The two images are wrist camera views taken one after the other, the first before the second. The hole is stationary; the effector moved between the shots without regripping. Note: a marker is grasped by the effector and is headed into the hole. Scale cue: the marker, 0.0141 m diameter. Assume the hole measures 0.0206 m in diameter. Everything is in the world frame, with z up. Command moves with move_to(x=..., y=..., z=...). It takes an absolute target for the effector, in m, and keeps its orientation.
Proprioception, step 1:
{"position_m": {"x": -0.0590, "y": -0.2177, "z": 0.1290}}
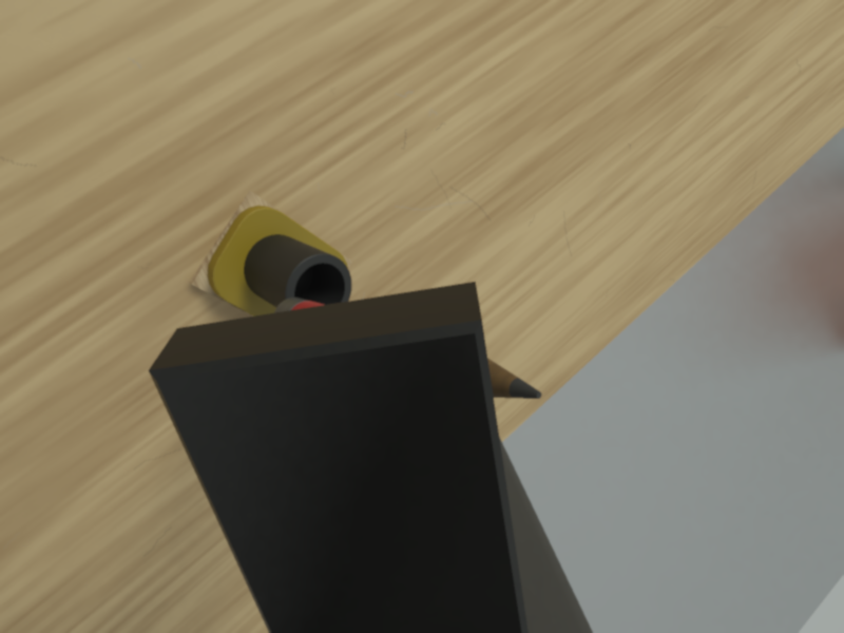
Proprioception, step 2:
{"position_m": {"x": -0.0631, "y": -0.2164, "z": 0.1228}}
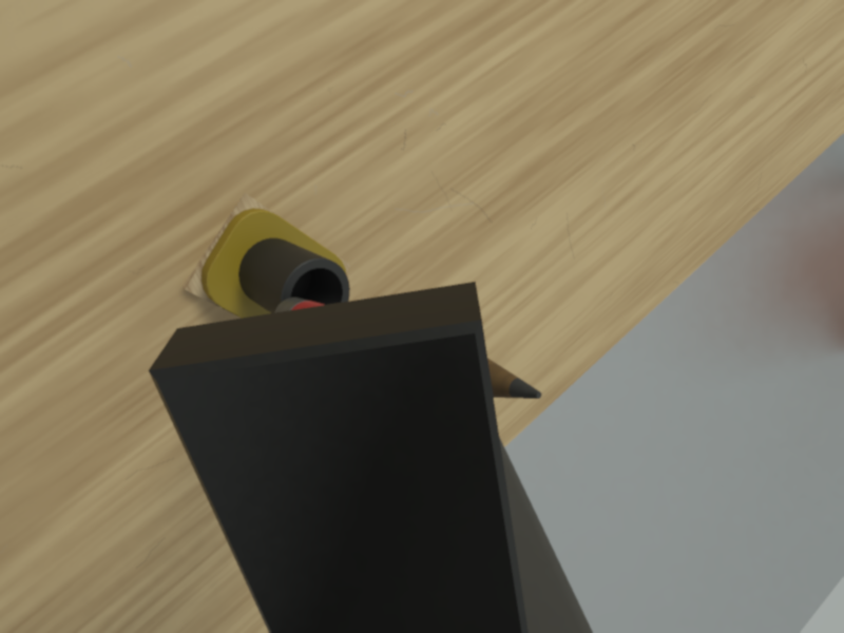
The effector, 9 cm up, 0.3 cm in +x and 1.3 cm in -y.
move_to(x=-0.0601, y=-0.2294, z=0.2128)
